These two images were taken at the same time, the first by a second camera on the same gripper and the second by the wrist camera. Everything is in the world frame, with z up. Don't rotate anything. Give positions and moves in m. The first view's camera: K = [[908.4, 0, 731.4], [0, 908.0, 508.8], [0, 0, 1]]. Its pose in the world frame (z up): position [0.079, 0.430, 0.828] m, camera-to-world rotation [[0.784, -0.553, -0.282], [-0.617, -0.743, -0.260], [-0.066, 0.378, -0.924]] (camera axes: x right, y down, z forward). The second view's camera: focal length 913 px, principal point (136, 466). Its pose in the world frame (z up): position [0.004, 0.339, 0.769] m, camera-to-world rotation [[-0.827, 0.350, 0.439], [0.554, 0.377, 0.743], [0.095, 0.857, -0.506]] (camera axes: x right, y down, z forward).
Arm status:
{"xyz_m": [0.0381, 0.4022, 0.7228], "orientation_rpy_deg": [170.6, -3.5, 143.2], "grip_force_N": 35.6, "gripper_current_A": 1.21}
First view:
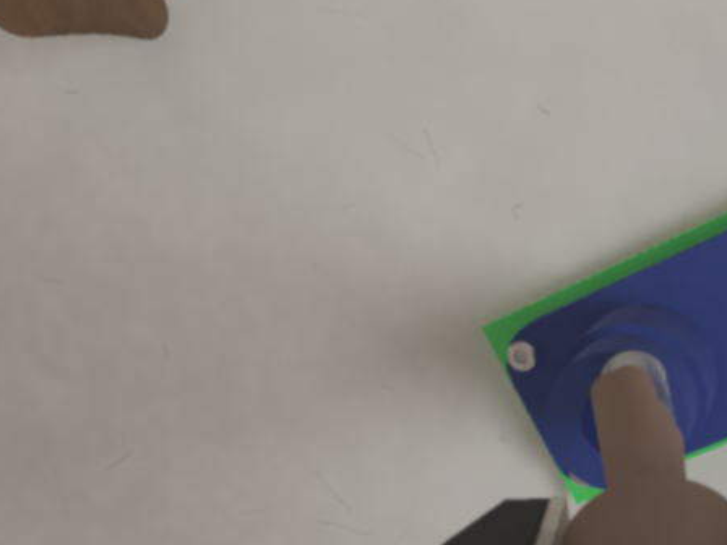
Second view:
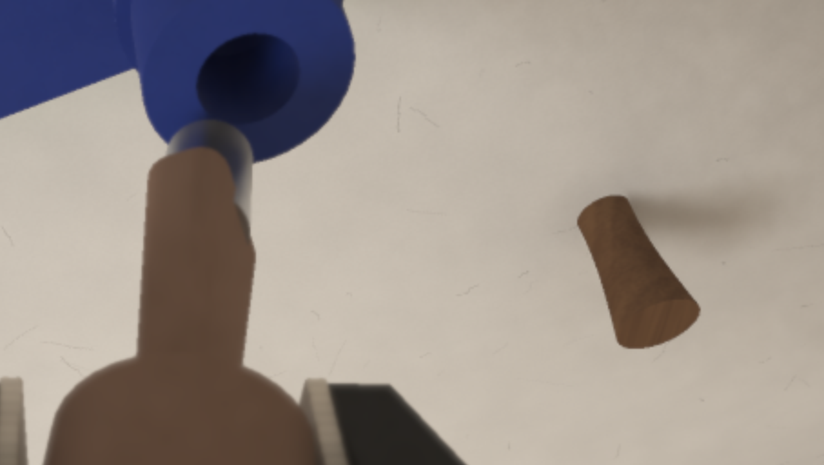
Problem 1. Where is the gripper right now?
[0.0381, 0.4022, 0.7228]
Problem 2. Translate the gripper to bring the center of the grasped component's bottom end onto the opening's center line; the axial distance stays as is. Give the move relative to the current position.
[-0.0087, -0.0045, 0.0000]
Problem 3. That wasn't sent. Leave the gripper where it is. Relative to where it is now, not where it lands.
[0.0000, 0.0000, 0.0000]
